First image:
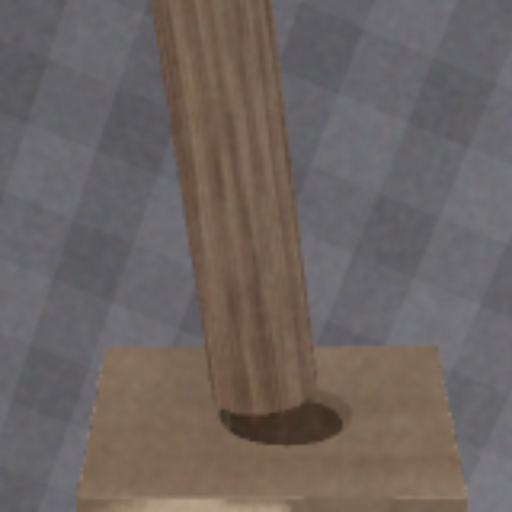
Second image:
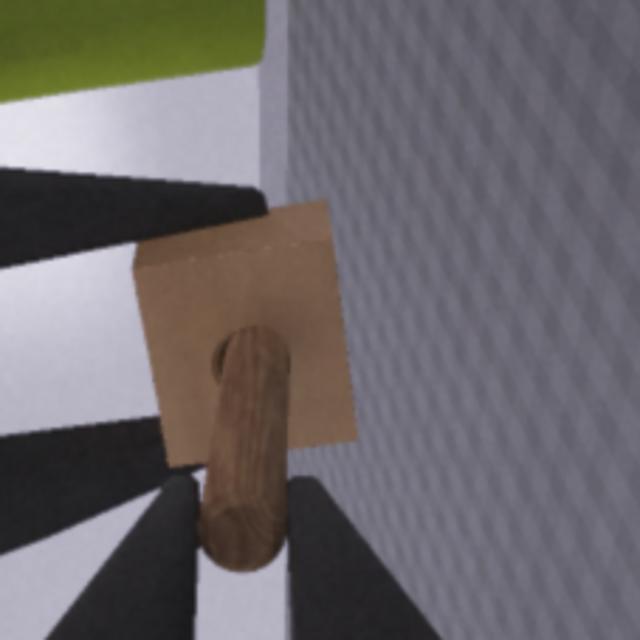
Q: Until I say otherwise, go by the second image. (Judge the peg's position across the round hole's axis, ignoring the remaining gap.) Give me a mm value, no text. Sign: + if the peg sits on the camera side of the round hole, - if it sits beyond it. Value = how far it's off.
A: 2
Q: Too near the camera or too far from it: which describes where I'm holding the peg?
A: Too near the camera.
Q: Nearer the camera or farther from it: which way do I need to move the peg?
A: Farther from it.
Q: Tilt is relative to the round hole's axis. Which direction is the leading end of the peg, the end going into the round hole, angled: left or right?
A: right
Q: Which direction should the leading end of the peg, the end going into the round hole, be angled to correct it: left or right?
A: left
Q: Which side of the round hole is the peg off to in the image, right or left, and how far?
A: Right, 1 mm
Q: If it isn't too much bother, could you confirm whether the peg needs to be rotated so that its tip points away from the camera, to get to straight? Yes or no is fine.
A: No
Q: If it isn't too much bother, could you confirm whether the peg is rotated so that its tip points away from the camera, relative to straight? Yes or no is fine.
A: Yes
